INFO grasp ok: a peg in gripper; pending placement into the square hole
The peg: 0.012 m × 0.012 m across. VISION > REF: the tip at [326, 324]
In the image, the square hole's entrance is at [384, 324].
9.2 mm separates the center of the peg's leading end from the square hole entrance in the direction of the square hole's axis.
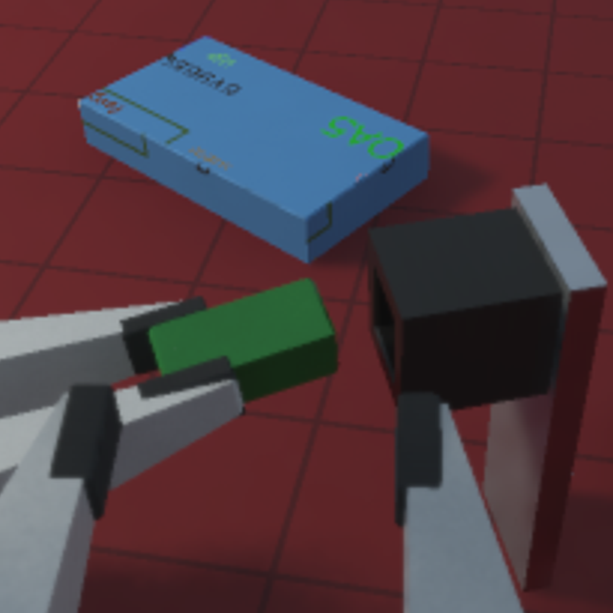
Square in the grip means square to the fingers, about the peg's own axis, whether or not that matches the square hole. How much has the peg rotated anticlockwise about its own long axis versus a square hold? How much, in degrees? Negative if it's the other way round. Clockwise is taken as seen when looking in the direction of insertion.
-25
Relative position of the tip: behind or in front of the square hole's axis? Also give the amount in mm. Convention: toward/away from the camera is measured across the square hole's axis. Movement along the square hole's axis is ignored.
Unclear from this view: somewhere between 3.0 mm in front and 10.0 mm behind. I'd look again from closer, or from another side.
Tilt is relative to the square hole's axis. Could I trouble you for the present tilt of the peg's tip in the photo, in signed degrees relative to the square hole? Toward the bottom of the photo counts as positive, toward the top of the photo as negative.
-8°
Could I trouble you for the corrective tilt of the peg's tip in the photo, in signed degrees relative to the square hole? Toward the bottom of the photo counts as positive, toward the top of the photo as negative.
+8°
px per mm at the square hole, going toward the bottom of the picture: 6.0
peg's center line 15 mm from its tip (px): [240, 352]
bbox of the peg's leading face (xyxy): [314, 282, 338, 366]
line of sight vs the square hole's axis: 80°
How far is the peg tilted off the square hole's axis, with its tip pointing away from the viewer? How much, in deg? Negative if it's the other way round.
1
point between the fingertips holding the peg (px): [223, 351]
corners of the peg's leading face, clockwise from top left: [314, 282], [336, 331], [338, 366], [318, 317]
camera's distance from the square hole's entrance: 17.8 cm
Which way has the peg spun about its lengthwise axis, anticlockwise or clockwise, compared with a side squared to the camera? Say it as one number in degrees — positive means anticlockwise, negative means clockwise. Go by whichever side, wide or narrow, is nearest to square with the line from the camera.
33
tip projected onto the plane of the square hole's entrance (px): [380, 315]
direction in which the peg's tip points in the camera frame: [0.93, -0.31, 0.19]
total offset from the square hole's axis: 2.4 mm
